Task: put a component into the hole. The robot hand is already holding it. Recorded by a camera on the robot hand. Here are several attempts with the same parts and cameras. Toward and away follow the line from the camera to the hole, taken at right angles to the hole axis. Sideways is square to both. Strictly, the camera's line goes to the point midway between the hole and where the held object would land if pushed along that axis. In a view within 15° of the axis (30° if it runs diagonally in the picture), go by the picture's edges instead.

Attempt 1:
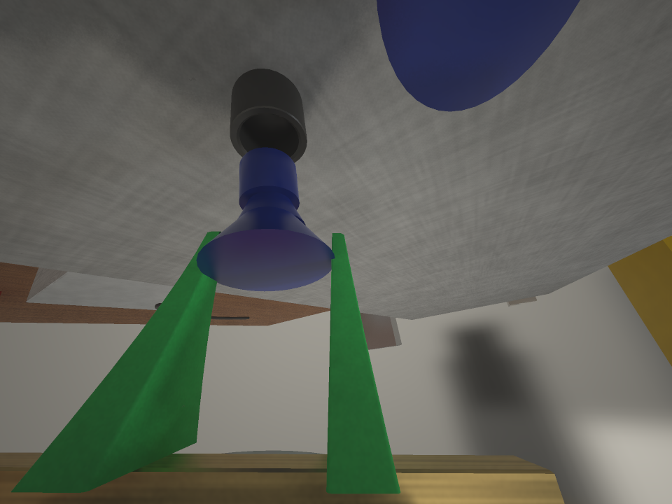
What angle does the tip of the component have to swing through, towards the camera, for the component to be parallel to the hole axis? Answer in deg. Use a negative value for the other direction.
-1
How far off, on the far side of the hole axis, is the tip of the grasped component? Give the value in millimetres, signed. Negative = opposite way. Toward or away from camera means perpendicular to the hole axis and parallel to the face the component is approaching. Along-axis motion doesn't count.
2.2
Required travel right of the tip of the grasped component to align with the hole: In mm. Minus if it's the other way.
1.1
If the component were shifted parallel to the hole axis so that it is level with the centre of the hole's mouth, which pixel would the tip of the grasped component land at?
(267, 146)
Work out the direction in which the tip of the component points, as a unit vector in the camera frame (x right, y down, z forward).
[-0.14, -0.92, 0.37]

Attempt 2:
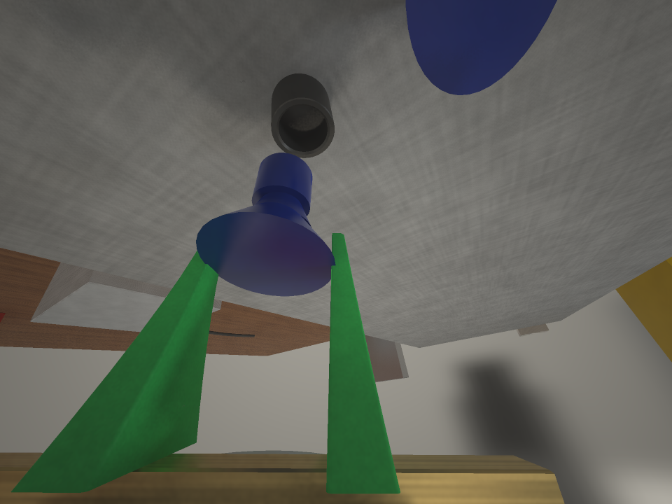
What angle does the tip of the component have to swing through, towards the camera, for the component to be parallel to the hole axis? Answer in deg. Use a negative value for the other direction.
-2
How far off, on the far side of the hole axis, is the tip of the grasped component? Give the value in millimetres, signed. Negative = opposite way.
-0.1
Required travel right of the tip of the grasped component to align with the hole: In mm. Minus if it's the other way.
8.6
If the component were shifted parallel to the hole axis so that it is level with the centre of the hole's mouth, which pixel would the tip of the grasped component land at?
(285, 131)
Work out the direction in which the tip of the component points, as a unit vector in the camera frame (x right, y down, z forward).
[0.01, -0.87, 0.49]

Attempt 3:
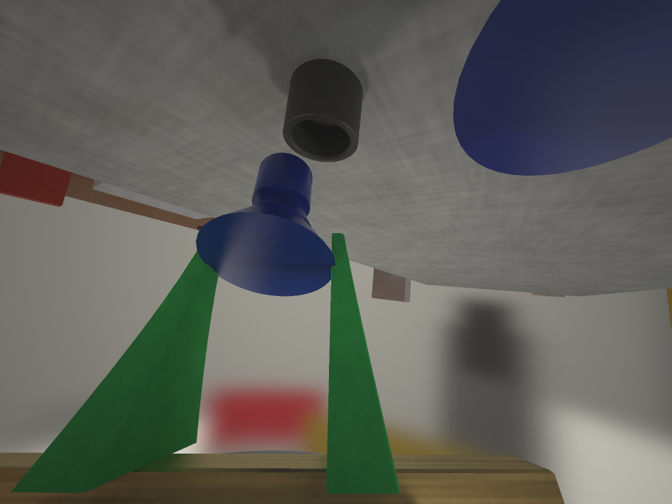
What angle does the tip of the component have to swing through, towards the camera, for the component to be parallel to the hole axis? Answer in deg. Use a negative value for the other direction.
21
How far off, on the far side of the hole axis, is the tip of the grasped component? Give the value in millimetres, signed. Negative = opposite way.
6.9
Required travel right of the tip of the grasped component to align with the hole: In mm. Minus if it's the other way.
11.8
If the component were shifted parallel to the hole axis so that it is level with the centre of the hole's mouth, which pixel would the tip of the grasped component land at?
(290, 145)
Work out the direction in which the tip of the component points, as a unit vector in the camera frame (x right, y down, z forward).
[0.01, -0.87, 0.49]

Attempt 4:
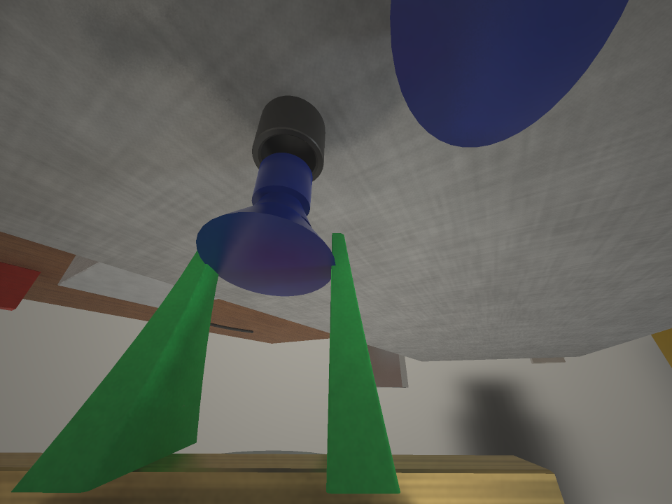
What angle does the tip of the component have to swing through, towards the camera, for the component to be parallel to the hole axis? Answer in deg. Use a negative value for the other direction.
0
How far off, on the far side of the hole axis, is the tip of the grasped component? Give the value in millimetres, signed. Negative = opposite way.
0.0
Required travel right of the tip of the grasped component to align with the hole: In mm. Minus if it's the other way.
0.0
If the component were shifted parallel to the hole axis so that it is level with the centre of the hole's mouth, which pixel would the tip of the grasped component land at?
(288, 161)
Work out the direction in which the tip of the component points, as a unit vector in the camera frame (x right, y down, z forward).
[0.01, -0.87, 0.49]

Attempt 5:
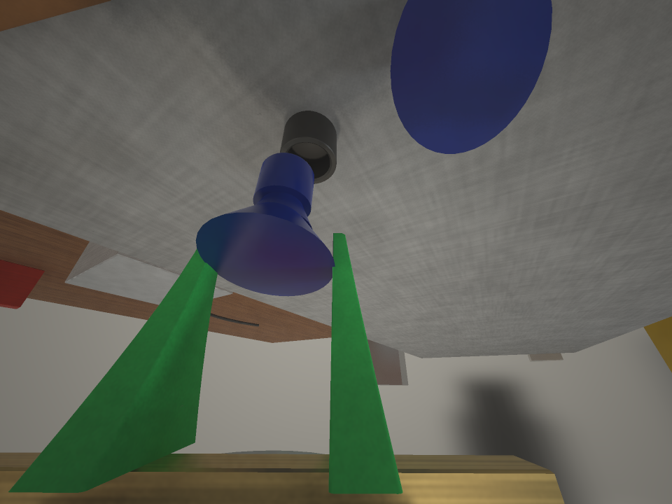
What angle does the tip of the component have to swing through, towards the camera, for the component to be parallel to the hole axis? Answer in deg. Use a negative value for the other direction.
0
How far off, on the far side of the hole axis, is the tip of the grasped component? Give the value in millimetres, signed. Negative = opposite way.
-15.1
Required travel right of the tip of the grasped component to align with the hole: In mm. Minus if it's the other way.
8.2
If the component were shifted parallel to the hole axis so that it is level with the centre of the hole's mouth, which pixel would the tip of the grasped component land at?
(294, 134)
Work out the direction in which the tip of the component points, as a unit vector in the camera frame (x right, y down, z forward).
[0.03, -0.87, 0.49]

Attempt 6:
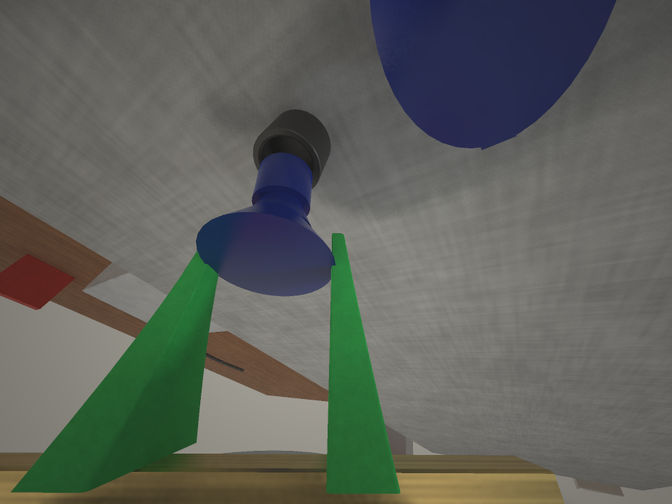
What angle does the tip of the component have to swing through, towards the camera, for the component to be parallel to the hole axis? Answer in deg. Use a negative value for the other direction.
-5
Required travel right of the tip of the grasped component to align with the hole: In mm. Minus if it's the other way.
-1.8
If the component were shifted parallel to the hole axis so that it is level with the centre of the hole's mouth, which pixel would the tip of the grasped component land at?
(291, 165)
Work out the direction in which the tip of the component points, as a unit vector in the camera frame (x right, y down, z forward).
[0.01, -0.87, 0.49]

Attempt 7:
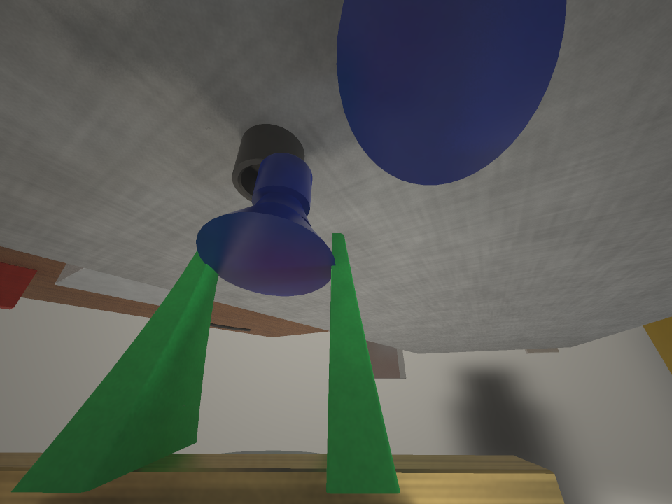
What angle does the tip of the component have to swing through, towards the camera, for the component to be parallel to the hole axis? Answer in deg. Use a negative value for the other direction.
1
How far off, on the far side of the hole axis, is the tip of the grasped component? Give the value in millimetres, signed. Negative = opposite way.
-11.3
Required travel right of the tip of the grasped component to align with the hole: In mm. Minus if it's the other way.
-6.8
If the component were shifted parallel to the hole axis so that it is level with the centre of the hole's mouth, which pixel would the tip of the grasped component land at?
(286, 172)
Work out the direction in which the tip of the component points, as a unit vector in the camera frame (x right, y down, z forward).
[0.01, -0.87, 0.49]

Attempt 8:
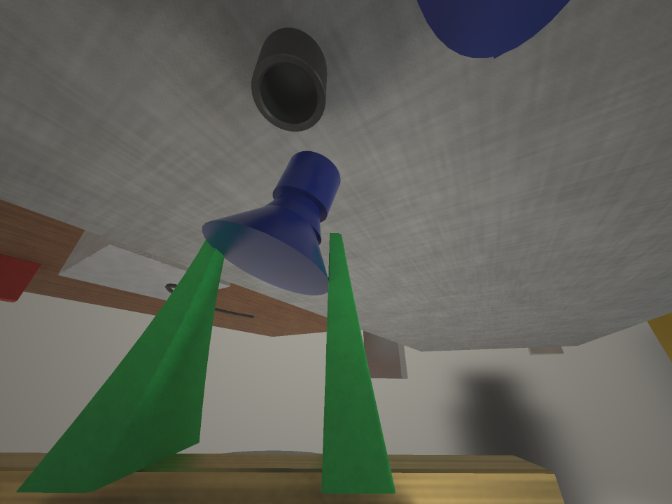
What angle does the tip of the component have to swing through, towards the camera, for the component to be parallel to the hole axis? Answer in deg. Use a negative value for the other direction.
-8
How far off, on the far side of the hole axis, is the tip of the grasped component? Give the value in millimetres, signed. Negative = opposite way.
9.0
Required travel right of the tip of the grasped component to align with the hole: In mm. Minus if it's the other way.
-14.0
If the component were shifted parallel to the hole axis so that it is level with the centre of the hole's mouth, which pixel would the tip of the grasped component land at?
(319, 126)
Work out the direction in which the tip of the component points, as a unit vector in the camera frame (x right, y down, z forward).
[0.31, -0.87, 0.39]
